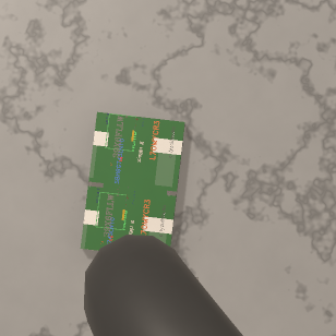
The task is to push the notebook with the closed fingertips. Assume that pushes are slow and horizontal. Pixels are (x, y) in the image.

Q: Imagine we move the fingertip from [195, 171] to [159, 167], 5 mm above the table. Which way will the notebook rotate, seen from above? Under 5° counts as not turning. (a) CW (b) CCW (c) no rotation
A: b

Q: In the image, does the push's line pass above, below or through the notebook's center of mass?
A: Above it

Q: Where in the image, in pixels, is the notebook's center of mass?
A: [133, 185]

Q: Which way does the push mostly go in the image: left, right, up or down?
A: left
